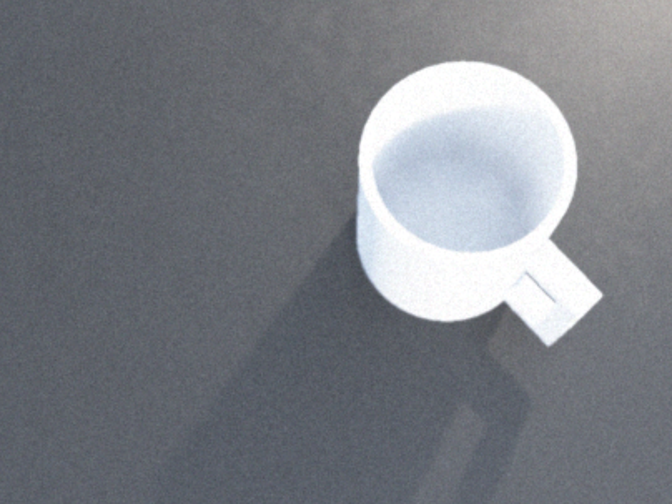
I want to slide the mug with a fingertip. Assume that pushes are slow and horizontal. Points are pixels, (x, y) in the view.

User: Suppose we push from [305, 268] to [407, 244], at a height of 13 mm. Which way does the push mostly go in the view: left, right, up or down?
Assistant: right

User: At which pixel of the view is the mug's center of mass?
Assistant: [463, 218]

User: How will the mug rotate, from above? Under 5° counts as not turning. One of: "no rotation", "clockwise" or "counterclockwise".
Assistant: no rotation
